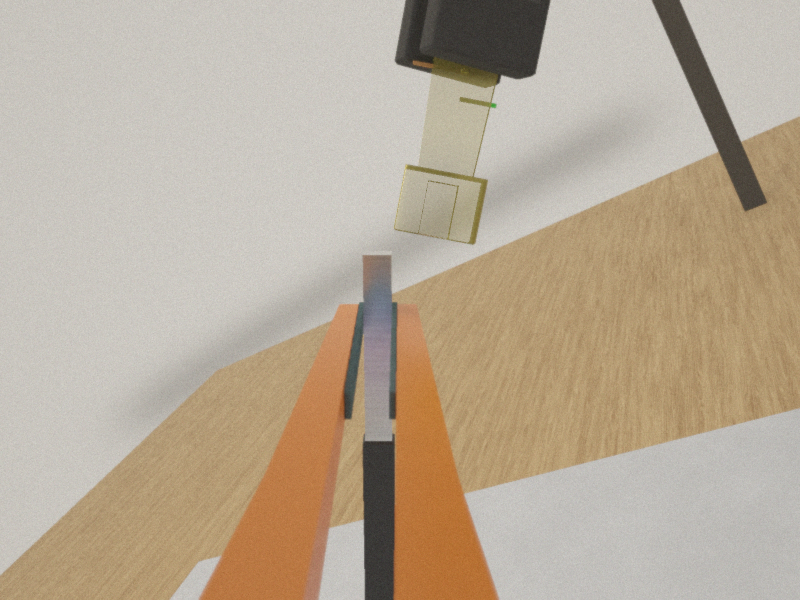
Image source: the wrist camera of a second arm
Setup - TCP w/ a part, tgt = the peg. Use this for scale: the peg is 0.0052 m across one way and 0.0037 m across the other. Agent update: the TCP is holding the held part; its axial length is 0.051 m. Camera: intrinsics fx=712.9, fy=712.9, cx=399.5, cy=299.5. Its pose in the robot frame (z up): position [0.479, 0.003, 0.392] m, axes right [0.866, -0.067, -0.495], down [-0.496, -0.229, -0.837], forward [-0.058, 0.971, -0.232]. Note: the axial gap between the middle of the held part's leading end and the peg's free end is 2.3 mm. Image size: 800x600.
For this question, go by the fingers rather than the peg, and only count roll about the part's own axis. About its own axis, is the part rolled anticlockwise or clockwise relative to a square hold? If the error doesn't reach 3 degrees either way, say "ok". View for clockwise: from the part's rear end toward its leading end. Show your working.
Across its leading end, its midline runs from [393, 229] to [472, 244]
Square in the fingers, that would run from [395, 229] to [468, 243]
So it's rolled about 19° clockwise
Answer: Clockwise
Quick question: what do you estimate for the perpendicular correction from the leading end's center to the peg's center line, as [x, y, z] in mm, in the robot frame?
[-9.2, -3.3, 5.1]
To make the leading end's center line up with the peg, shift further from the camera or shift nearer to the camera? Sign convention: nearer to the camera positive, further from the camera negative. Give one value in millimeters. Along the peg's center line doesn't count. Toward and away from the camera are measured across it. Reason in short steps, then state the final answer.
Leading end at [433, 236], peg at [377, 252]
Gap along the axis ≈ 2.3 mm
Pushed straight on, it lands at [432, 248]
Its miss has a component of 4.2 px further from the camera
Scale that way ≈ 1.02 px/mm
Offset = 4.2 / 1.02 = 4.1 mm
Answer: +4.1
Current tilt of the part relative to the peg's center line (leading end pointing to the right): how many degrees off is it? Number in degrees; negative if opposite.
-11
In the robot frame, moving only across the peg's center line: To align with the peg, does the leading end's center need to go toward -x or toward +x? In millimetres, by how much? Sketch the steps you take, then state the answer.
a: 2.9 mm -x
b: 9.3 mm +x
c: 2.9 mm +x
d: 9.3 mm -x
Move to the right ≈ -10.3 mm, along [0.87, -0.07, -0.50]
Move further from the camera ≈ -4.1 mm, along [0.08, 1.00, -0.01]
x: -10.3 × 0.87 + -4.1 × 0.08 = -9.3 mm
Answer: d
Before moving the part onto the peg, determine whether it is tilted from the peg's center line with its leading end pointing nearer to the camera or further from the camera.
Nearer
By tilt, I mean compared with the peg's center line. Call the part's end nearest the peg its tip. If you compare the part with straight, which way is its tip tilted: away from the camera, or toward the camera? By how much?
Toward the camera, 8 degrees
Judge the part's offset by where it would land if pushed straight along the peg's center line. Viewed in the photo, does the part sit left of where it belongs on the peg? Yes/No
No
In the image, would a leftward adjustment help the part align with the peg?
Yes
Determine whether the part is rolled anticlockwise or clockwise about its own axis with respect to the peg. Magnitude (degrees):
Clockwise, 1 degree
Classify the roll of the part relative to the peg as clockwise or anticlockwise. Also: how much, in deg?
Clockwise, 1 degree
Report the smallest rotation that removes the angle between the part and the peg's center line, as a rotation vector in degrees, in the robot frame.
[6, -11, -4]
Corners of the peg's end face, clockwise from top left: [363, 250], [391, 250], [391, 254], [362, 254]
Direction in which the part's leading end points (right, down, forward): [-0.18, 0.98, 0.12]
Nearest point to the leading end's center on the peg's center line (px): [377, 240]
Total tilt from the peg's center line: 13 degrees
